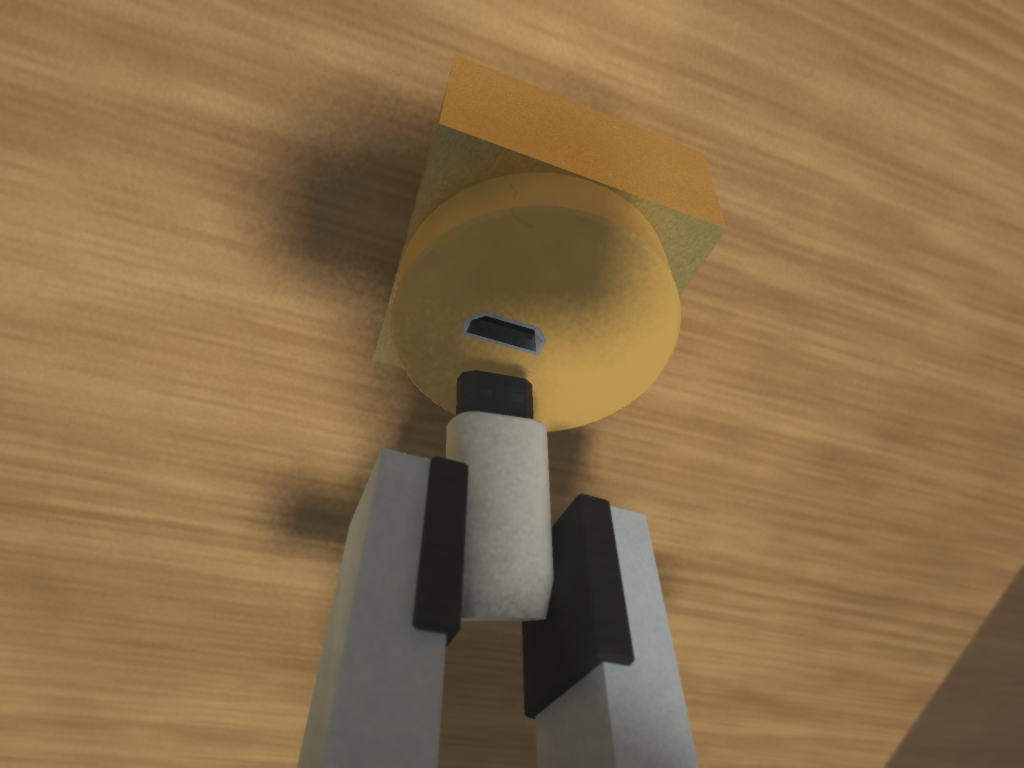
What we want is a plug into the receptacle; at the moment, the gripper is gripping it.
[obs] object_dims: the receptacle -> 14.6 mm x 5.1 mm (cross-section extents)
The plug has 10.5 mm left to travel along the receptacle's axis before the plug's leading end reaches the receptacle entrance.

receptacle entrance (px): (506, 332)
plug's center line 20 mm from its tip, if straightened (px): (495, 464)
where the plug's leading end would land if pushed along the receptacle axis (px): (497, 341)
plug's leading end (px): (496, 378)
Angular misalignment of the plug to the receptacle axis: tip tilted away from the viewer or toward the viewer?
toward
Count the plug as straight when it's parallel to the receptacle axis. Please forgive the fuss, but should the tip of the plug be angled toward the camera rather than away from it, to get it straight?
No
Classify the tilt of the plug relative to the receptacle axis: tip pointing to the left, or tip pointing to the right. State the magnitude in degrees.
left, 1 degree
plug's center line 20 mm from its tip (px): (497, 484)
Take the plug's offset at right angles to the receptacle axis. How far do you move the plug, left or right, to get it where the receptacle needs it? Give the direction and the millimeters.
1.7 mm right
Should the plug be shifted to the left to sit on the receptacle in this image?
No
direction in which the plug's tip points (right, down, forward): [-0.02, -0.91, 0.42]
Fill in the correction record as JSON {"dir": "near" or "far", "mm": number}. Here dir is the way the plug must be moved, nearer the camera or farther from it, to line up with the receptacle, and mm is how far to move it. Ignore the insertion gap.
{"dir": "near", "mm": 2.4}
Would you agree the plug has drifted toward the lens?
No
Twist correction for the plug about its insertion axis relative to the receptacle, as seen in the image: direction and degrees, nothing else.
counterclockwise 3°
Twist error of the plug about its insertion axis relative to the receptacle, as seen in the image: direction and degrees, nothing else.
clockwise 3°
